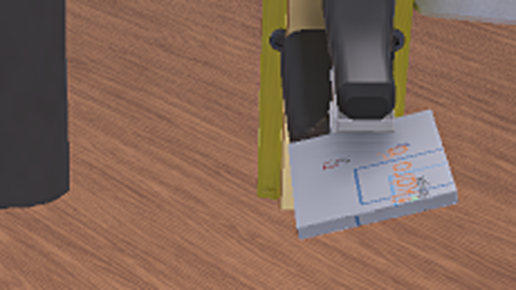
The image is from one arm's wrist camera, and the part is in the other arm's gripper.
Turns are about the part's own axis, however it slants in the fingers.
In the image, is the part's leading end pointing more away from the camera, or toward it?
Toward
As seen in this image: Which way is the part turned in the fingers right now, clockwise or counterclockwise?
Counterclockwise
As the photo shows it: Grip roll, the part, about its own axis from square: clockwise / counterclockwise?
Counterclockwise
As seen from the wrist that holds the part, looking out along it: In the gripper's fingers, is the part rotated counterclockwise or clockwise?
Clockwise
